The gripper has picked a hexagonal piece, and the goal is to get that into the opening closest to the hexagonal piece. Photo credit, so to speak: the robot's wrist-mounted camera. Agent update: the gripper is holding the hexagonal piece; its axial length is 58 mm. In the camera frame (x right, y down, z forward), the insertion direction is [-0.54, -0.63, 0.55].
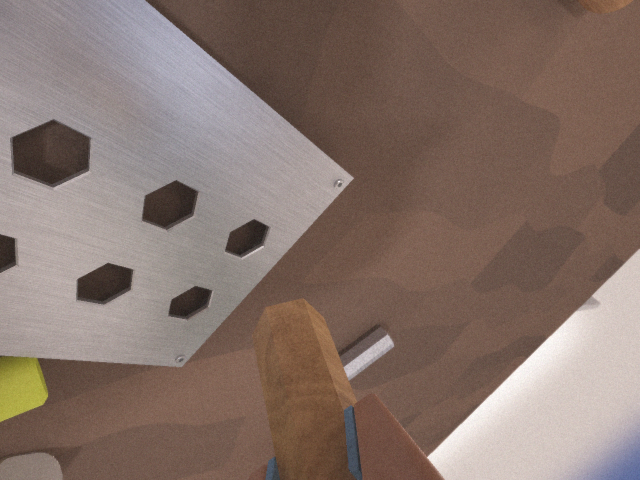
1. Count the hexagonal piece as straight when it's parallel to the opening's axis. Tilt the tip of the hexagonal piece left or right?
Left
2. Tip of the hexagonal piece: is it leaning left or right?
Right.
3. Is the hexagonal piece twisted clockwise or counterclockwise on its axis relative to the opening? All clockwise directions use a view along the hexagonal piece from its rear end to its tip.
Clockwise
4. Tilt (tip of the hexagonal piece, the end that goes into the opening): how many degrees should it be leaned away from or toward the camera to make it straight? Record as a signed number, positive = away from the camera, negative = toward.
-19°
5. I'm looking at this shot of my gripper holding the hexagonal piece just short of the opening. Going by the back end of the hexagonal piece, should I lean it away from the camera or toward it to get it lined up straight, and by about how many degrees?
Away from the camera, 19°
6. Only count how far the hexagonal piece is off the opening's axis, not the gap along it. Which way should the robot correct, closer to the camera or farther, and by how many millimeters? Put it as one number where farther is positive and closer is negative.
-3.2 mm
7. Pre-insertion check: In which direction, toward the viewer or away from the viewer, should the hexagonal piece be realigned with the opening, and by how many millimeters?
Toward the viewer, 3.2 mm
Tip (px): (288, 326)
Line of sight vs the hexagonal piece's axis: 45°
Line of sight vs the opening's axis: 43°
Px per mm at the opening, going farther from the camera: 2.4
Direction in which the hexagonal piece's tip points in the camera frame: [-0.26, -0.53, 0.81]
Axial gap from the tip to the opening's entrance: 55.4 mm
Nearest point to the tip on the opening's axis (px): (254, 342)
